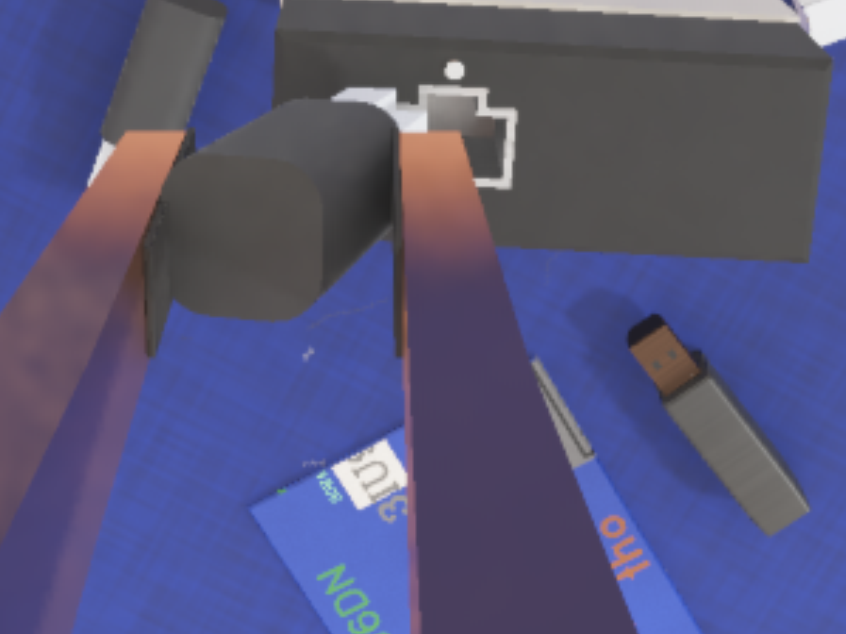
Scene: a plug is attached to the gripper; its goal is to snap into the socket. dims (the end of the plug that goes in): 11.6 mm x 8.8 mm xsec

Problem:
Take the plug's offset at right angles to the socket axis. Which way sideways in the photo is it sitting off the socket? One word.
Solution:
left

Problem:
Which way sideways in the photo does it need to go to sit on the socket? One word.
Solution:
right

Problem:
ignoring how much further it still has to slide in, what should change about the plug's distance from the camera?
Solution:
make it farther

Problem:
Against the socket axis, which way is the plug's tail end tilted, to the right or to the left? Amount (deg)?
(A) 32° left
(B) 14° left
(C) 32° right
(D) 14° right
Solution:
B

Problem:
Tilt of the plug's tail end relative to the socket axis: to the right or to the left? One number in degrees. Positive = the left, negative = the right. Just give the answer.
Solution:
14

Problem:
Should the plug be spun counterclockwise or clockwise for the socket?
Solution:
Clockwise

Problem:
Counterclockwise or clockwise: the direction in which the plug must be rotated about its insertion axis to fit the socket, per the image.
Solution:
clockwise

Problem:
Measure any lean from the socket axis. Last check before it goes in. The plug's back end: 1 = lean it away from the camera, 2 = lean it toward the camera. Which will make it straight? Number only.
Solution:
1

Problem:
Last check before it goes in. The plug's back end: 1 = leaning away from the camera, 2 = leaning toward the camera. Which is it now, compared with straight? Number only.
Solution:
2

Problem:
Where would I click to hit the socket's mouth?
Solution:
[449, 145]

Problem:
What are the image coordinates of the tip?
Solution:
[373, 139]

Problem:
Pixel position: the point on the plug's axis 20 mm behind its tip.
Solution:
[320, 178]

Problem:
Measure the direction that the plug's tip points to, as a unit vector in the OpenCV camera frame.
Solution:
[0.24, -0.11, 0.96]

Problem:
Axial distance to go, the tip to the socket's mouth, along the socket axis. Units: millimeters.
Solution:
5.1 mm

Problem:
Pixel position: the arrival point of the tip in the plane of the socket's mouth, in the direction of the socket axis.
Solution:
[373, 125]

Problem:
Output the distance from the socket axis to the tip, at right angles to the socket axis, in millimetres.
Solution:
8.6
